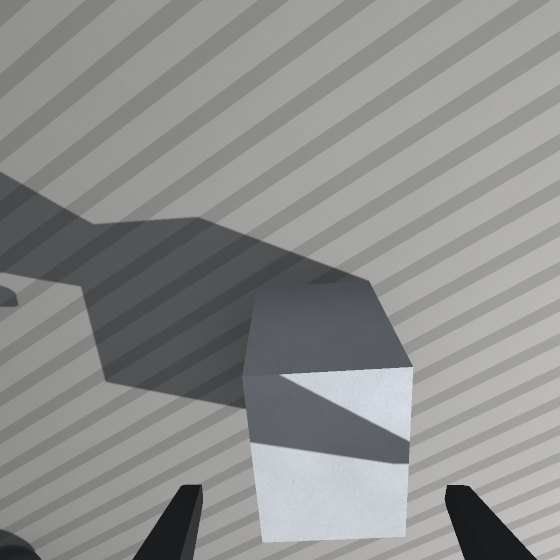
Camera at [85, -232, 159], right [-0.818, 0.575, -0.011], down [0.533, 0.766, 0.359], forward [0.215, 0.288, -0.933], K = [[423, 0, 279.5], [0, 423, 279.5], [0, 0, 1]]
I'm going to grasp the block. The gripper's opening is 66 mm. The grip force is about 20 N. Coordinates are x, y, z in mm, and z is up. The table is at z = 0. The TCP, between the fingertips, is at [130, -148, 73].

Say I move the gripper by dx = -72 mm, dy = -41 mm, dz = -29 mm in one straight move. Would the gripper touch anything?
Yes.

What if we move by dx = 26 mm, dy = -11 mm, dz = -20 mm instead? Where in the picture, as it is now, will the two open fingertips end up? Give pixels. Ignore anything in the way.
[130, 450] and [334, 450]

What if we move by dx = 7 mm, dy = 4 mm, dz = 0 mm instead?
[190, 511] and [427, 511]

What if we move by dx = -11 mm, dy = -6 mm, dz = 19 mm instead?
[207, 525] and [509, 526]

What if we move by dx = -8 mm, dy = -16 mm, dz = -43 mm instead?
[212, 351] and [400, 351]

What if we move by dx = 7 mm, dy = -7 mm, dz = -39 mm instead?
[194, 398] and [380, 397]

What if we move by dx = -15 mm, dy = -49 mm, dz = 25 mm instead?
[67, 400] and [442, 400]

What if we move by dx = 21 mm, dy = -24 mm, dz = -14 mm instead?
[106, 433] and [327, 433]
